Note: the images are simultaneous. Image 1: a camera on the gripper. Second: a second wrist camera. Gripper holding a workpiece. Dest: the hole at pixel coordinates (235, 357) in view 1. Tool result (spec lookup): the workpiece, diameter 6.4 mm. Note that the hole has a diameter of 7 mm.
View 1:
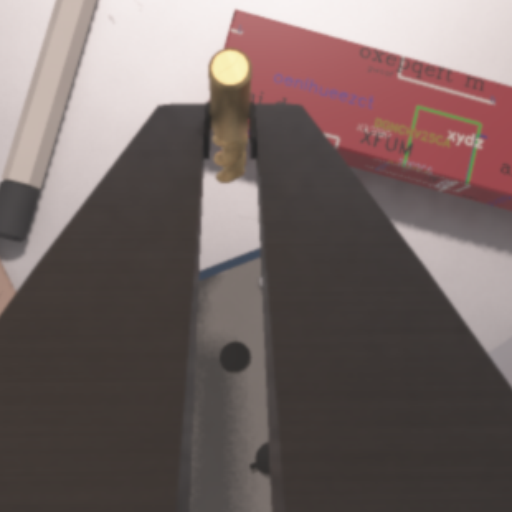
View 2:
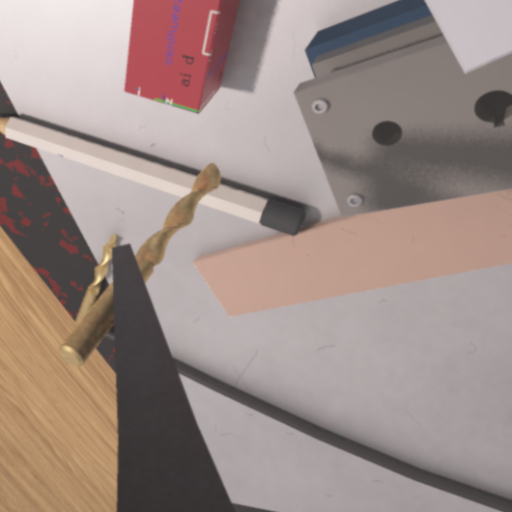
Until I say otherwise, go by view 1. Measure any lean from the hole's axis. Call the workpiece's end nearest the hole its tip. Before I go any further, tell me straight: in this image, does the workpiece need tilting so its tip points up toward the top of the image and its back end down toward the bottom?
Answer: Yes
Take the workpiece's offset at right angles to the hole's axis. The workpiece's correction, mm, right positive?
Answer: 2.6 mm
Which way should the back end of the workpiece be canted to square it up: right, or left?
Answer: It should be canted right.
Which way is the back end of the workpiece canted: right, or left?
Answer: It's canted left.
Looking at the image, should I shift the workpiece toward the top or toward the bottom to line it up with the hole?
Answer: Shift it toward the bottom of the image.
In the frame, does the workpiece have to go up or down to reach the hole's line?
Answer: It has to go down in the frame.
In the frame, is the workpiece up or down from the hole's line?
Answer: It's up from the line in the frame.
